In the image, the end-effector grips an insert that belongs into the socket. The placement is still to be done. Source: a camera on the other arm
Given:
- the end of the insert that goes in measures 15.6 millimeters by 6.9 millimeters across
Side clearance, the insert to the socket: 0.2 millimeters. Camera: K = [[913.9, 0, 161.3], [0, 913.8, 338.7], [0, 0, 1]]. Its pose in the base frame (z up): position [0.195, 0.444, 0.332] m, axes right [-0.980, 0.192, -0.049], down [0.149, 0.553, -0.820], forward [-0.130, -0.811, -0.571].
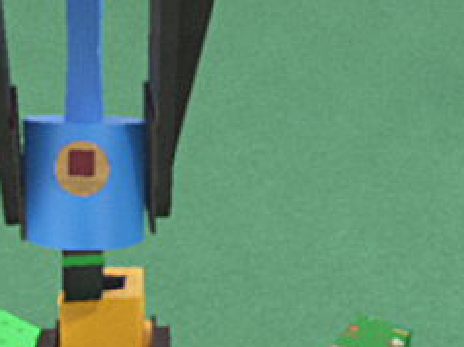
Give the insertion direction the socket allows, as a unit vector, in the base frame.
[0.07, 0.29, -0.95]
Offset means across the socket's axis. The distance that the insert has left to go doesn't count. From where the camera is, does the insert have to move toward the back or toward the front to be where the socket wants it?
back
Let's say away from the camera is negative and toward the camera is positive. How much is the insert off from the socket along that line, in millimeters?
+9.3 mm
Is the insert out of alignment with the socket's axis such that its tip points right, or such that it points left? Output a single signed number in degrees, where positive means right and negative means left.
-3
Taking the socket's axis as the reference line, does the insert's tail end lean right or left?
Right
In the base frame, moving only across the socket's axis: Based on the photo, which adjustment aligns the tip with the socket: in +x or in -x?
-x
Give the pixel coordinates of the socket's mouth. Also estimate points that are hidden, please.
(103, 282)
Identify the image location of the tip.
(84, 293)
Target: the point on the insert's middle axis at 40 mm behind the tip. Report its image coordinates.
(84, 65)
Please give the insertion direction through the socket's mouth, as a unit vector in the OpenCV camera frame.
[0.03, 0.95, 0.30]
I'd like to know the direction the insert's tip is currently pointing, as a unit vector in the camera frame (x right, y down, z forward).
[-0.03, 0.96, 0.29]
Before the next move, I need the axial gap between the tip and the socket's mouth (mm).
0.3 mm
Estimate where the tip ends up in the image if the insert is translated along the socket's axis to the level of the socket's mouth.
(84, 295)
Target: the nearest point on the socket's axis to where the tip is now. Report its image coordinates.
(103, 280)
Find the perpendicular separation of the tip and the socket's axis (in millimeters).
9.9 mm
